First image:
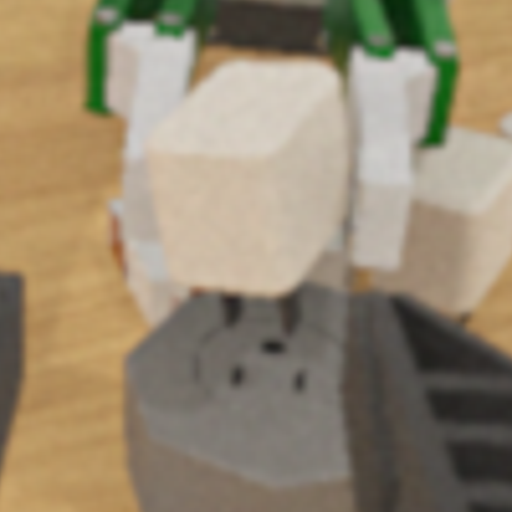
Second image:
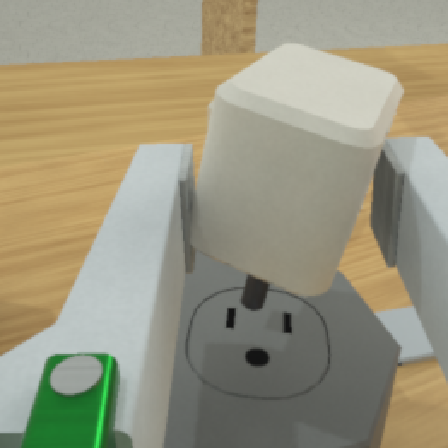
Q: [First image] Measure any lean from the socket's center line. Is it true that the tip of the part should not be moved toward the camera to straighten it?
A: Yes
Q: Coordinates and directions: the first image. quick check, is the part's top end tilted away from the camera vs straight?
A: yes
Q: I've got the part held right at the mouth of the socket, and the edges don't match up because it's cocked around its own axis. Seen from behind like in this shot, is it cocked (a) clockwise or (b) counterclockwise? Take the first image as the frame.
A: a
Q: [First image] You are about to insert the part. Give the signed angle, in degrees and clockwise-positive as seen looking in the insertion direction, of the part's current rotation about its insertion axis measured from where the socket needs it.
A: +17.7°
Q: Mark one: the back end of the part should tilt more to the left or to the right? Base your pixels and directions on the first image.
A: right
